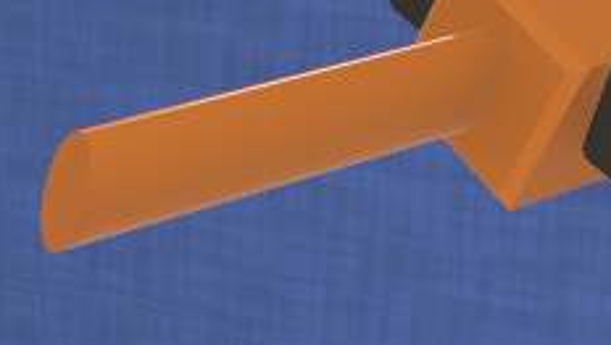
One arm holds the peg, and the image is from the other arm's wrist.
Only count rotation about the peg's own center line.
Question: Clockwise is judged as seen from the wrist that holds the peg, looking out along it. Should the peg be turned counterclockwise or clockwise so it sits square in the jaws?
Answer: clockwise
